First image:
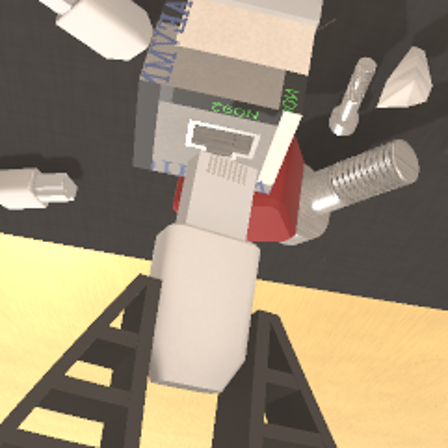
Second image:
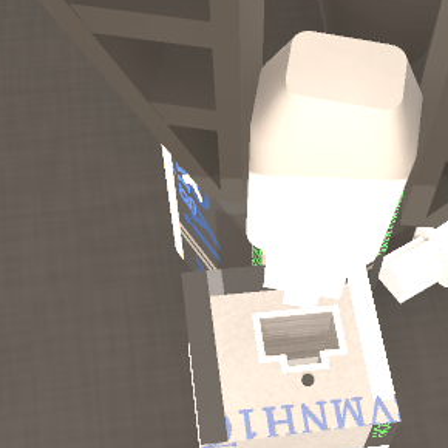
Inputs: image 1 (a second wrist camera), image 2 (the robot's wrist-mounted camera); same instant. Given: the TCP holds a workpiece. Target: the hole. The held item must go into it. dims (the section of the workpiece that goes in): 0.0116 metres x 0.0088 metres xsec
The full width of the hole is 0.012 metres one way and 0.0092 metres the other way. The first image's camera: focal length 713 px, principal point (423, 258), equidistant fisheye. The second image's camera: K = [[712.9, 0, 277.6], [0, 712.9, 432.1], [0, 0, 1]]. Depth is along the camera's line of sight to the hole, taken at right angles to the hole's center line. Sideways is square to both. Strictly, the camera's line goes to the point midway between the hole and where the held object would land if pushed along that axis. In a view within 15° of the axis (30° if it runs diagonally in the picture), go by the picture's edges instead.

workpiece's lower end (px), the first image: (222, 164)
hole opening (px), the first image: (222, 140)
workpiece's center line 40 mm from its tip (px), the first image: (186, 379)
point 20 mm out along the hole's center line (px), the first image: (204, 229)
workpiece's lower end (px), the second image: (304, 274)
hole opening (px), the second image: (299, 333)
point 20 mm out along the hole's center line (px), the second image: (310, 256)
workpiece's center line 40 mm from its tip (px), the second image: (344, 80)
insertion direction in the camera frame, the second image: [-0.05, 0.39, 0.92]
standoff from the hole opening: 9 mm
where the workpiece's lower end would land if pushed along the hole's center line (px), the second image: (299, 305)
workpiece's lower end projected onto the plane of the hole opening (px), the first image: (230, 126)
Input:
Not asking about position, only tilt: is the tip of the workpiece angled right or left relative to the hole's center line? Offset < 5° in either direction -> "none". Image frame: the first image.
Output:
none
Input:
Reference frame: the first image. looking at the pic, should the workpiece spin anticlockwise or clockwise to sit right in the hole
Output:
anticlockwise
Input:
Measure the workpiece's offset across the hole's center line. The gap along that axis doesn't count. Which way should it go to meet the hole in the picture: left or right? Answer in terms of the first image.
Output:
Left
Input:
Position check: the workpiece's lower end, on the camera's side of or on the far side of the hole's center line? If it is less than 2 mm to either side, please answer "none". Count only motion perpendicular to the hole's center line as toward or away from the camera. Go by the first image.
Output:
camera's side
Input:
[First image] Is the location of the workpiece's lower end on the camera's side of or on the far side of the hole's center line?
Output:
camera's side
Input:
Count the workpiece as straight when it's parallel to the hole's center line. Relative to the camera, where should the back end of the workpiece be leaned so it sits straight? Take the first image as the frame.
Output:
Toward the camera
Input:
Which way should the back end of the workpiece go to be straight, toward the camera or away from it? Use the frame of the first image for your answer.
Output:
Toward the camera, by 8°.
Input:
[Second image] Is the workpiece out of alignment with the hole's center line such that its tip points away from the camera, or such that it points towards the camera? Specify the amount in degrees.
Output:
away, 7°
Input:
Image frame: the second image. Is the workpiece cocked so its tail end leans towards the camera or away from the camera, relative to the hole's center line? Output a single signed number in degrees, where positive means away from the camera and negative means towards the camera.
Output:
-7
